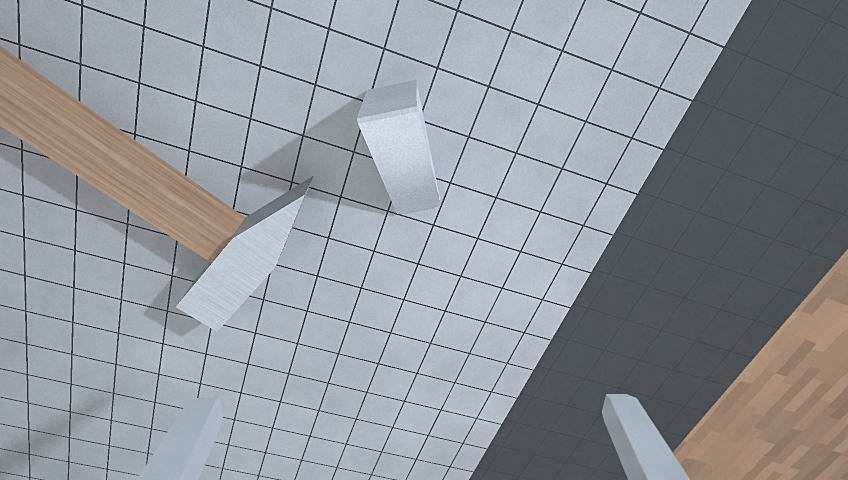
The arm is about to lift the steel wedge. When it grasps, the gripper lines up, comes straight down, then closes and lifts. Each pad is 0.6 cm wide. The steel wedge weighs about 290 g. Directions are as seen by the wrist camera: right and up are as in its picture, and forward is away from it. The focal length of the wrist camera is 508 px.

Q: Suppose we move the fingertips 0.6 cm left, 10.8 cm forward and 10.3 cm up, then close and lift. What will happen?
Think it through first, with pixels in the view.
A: Open fingertips: (311, 70) and (497, 71)
Their height above the table: 1.7 cm
Way in: clear.
Between the pads: nothing. They close 0.4 cm to the side of it.
Answer: The fingers miss it, and close on air.
